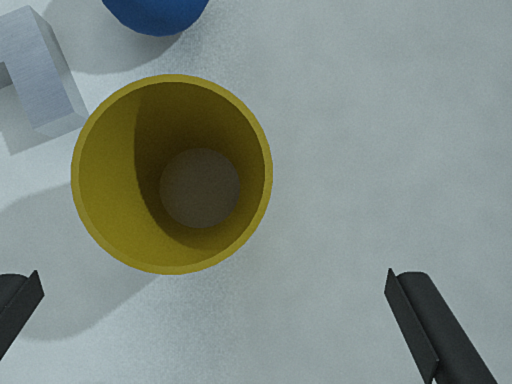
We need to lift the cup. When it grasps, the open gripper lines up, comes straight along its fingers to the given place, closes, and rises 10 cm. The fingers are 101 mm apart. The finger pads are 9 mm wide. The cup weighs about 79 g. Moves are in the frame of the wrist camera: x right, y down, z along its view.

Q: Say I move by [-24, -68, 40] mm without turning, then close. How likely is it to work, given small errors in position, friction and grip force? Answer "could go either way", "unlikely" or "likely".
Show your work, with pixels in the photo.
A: Open fingertips: [36, 85] and [293, 85]
Their height above the table: 113 mm
Way in: clear.
Between the pads: nothing. They close 15 mm short of it.
Answer: unlikely

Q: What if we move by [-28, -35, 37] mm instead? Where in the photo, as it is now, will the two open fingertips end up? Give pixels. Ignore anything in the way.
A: [21, 168] and [283, 168]

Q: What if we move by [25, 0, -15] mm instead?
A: [109, 296] and [503, 293]

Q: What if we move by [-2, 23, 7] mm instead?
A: [45, 352] and [371, 349]
